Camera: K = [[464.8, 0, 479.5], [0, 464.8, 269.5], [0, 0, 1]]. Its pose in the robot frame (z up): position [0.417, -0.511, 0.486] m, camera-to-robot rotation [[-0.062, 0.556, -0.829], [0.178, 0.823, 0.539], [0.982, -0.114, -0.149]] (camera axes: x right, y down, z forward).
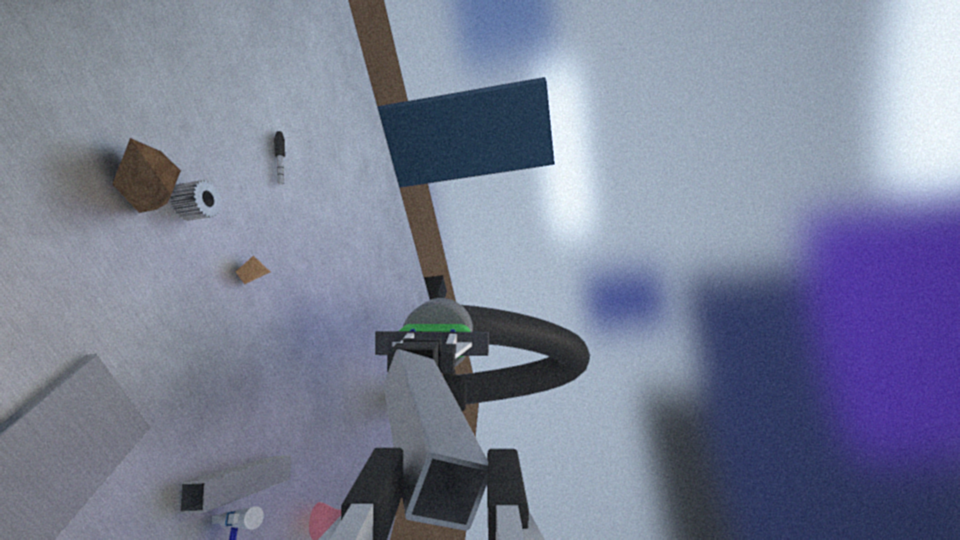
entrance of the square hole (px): (416, 365)
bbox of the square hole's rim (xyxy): [400, 349, 433, 381]
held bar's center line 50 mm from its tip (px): (424, 417)
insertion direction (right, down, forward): [0.00, -0.01, 1.00]
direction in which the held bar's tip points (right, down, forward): [-0.26, -0.12, 0.96]
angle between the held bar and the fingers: 17°
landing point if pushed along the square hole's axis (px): (426, 347)
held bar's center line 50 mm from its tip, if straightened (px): (388, 404)
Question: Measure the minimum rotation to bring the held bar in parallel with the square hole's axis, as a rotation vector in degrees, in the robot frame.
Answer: [9, 11, -8]
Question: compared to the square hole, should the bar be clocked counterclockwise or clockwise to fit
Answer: counterclockwise
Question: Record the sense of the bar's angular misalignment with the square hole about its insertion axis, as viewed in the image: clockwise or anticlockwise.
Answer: clockwise
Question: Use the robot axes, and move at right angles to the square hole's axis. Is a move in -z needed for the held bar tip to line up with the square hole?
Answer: yes
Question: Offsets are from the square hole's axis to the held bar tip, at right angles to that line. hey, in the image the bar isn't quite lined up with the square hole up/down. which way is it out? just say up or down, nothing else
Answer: up
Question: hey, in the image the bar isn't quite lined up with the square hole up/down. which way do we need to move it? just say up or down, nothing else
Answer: down
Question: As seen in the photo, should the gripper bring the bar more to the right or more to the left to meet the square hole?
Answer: It should bring it more to the left.
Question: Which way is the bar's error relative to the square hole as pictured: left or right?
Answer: Right
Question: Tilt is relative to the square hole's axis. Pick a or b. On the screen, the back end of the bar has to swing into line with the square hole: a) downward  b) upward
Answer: b
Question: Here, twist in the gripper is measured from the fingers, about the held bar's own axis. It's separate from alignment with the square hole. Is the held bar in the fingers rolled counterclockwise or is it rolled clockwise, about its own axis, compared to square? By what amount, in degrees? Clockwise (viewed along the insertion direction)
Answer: clockwise, 21°
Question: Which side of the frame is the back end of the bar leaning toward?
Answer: Right
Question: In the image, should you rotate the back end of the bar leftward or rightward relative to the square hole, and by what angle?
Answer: Leftward, 15°
